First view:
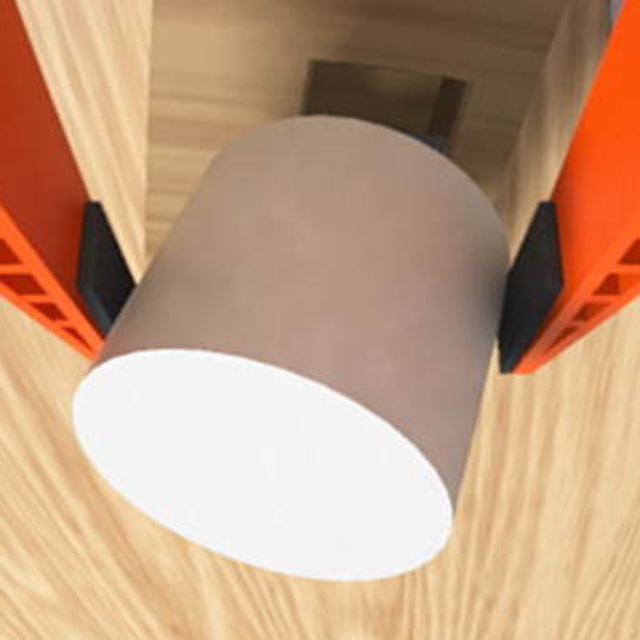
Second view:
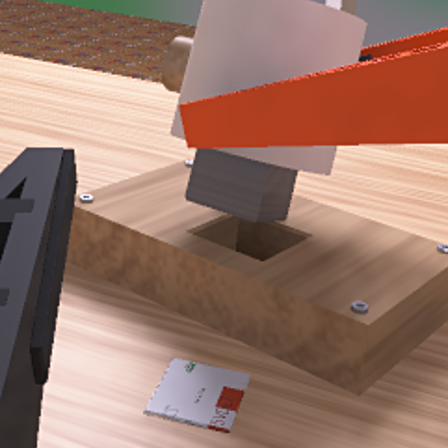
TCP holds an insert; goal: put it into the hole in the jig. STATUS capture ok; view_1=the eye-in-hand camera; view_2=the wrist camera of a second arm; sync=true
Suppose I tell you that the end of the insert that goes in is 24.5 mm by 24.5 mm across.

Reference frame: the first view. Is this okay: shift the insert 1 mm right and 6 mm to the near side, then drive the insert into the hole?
Not yet. Tilt the insert's tail end 16° right and 3° to the far side, pivoting on its tip. Roll it 8° clockwise, as seen from its tail end. Then make that move, and slide it straight in.
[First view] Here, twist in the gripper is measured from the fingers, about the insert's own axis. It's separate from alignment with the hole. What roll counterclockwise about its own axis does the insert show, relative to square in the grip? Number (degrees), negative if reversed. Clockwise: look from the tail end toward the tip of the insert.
0
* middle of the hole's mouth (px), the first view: (377, 133)
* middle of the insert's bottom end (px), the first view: (376, 178)
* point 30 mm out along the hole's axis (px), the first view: (386, 253)
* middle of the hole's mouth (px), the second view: (250, 233)
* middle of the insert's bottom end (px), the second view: (235, 211)
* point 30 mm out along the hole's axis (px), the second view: (259, 139)
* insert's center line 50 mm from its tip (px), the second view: (274, 53)
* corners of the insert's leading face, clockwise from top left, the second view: (186, 200), (218, 200), (283, 221), (254, 222)
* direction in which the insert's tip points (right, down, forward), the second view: [-0.25, 0.97, -0.05]
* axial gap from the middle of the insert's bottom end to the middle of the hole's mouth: 6 mm
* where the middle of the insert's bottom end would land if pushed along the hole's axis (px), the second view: (234, 228)
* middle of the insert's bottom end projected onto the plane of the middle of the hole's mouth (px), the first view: (374, 158)
